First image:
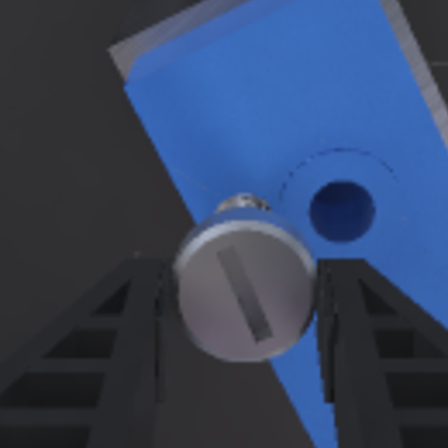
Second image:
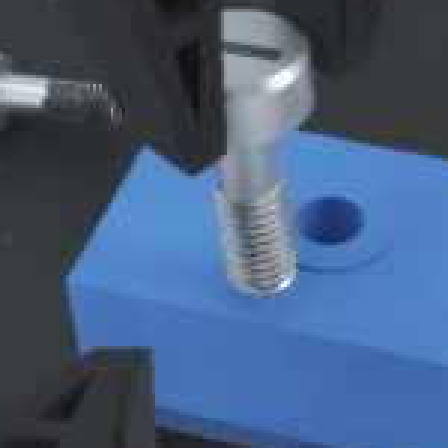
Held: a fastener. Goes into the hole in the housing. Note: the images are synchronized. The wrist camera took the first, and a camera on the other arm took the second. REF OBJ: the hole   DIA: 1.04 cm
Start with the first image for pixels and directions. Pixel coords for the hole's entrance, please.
[342, 211]

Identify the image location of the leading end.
[244, 223]

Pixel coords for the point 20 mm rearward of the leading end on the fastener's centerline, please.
[244, 257]

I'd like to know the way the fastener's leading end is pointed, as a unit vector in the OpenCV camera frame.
[0.00, -0.24, 0.97]

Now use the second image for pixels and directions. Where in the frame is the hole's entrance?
[329, 220]

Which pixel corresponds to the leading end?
[261, 273]

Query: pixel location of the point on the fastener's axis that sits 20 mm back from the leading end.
[247, 161]

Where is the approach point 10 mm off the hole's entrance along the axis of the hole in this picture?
[328, 169]

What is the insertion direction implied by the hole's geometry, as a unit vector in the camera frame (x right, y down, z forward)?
[0.00, 0.68, 0.73]

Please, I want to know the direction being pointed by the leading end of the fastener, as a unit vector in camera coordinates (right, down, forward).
[0.05, 0.72, 0.69]

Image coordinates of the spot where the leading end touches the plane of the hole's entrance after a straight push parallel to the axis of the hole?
[262, 279]

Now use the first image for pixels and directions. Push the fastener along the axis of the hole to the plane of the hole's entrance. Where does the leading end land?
[244, 220]

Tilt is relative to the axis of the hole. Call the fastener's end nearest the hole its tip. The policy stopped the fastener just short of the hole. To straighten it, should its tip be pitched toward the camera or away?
Its tip should be pitched toward the camera.

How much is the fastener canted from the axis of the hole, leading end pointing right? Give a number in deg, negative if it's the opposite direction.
-1

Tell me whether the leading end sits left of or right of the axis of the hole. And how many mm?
15.4 mm left

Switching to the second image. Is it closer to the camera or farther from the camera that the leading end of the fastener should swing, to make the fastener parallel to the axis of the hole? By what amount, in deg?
3 degrees farther
